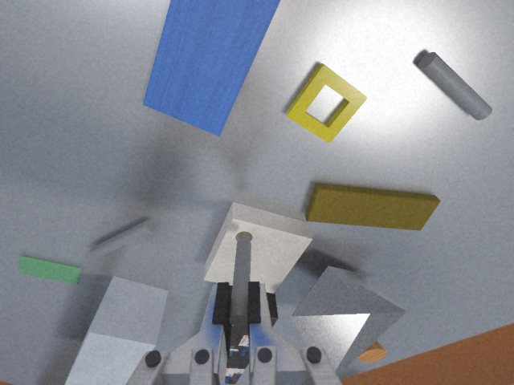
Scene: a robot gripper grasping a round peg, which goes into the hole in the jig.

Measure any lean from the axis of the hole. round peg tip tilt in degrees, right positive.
4

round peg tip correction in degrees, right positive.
-4
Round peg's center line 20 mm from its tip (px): (242, 273)
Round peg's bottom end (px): (244, 244)
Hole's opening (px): (243, 237)

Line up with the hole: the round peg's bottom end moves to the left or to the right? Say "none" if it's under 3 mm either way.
none

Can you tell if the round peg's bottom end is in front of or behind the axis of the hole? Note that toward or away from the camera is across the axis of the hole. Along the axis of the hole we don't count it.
In front
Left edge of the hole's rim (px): (235, 237)

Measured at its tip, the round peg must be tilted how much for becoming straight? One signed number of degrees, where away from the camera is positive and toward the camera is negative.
-5°
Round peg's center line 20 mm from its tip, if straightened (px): (245, 275)
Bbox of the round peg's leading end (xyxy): [236, 238, 251, 249]
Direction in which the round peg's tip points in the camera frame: [0.01, -0.52, 0.85]
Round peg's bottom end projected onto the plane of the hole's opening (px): (243, 229)
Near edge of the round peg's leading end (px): (243, 238)
